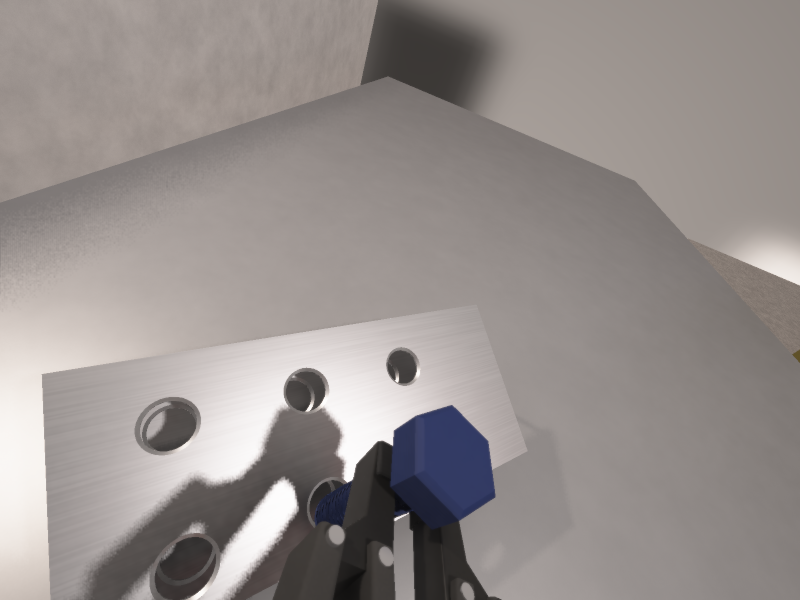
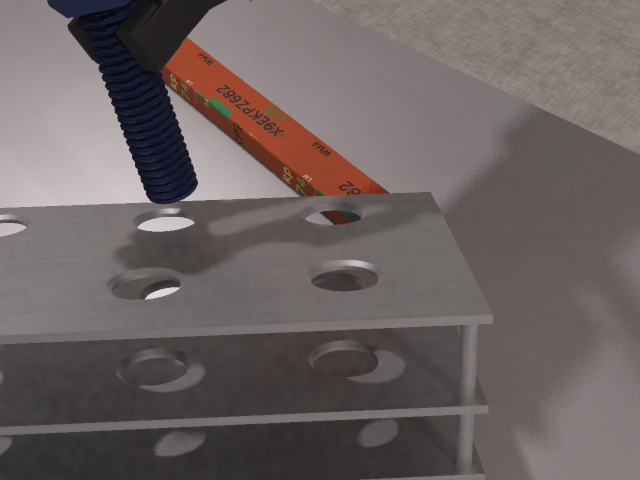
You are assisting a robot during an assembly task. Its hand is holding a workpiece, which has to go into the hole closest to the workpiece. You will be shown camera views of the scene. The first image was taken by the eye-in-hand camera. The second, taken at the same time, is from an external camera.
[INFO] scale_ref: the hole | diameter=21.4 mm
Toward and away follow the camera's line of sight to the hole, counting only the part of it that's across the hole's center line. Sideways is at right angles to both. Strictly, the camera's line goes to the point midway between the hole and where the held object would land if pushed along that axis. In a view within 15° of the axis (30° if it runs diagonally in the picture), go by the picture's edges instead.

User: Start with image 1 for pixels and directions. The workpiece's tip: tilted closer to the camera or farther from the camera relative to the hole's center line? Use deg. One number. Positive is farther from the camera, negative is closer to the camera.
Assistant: -0.2

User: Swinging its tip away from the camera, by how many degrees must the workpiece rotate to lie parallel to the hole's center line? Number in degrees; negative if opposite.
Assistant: 0.2

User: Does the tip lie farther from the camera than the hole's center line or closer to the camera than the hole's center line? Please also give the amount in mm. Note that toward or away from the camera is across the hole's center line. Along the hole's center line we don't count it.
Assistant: closer, 0.6 mm

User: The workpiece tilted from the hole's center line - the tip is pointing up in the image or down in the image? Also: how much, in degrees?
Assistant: down, 17.9°

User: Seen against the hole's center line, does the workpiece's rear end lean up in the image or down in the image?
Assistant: up
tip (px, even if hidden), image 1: x=333, y=516
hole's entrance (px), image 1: x=331, y=504
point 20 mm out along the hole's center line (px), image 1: x=345, y=508
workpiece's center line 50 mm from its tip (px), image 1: x=389, y=489
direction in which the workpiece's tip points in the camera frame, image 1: [-0.55, 0.58, 0.60]
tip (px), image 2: x=173, y=190
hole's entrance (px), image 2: x=165, y=219
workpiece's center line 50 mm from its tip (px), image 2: x=129, y=68
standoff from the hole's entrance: 10.3 mm
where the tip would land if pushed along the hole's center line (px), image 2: x=175, y=216
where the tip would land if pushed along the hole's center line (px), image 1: x=326, y=514

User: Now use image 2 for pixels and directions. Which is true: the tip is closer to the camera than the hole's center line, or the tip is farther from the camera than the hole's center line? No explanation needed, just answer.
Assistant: farther

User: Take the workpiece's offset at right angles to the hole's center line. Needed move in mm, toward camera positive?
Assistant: 2.8 mm
